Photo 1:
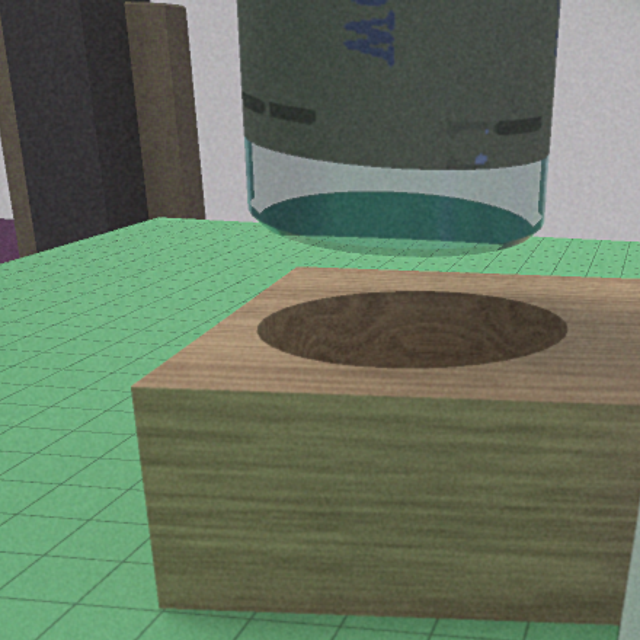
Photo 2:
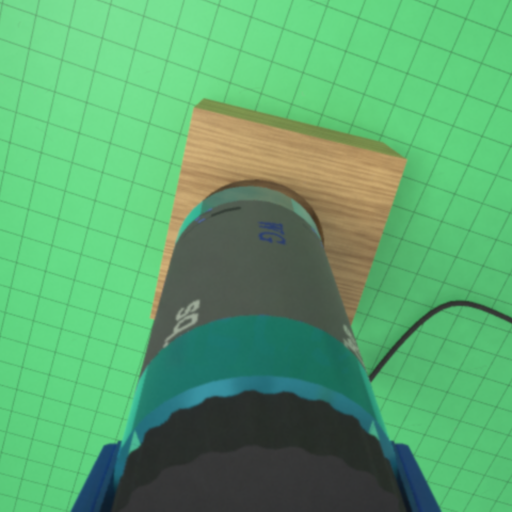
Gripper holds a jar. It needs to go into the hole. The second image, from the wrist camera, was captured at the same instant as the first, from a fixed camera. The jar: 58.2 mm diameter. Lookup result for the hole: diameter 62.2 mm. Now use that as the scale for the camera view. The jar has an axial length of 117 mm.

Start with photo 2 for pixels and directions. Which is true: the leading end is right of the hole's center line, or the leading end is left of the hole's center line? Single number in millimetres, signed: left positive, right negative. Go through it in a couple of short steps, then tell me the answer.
Leading end at (248, 252), hole at (254, 247)
Gap along the axis ≈ 20.0 mm
Pushed straight in, it lands at (249, 234)
Its miss has a component of 5.6 px left
Scale that way ≈ 2.27 px/mm
Offset = 5.6 / 2.27 = 2.5 mm
So: 2.5
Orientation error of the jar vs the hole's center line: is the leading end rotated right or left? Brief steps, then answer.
Leading end at (248, 252)
50 mm back along its center line: (251, 330)
If it were straight, that would be at (245, 317)
The difference has a component of 5.5 px right
At about 3.29 px/mm, that's 5.5 / 3.29 = 1.7 mm
Its rear end leans asin(1.7 / 50) = 2° that way, so its leading end points left
So: Left
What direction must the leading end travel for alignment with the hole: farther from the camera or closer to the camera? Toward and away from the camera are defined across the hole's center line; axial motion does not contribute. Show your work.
Photo 2: leading end at (248, 252), hole at (254, 247)
Photo 1: leading end at (399, 220), hole at (415, 324)
Let g be the gap along the axis, d the offset away from photo 2's camera, and s the offset to the right in photo 2
s ≈ -2.5 mm
In photo 2 it looks 2.2 mm out along the axis: 0.38 g + 0.92 d + 0.01 s = 2.2
In photo 1 it looks 20.8 mm out along the axis: 0.97 g - 0.25 d + 0.01 s = 20.8
Solving: g = 20.0 mm, d = -5.8 mm
So: Farther
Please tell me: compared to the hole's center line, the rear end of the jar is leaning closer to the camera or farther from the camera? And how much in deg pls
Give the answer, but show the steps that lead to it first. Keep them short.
If it were straight, the jar would be seen about 23° from end-on
It's seen about 28° from end-on
Its rear end leans 28 - 23 = 5° farther from the camera, so its leading end points closer to the camera
So: 5° farther
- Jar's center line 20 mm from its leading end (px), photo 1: (400, 117)
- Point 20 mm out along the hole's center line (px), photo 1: (413, 225)
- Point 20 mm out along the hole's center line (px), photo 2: (254, 266)
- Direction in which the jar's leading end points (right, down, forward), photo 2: [-0.03, -0.36, 0.93]
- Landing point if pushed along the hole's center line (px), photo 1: (402, 317)
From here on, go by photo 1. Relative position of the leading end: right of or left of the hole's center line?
Left
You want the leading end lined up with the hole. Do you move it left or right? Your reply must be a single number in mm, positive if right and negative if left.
2.8
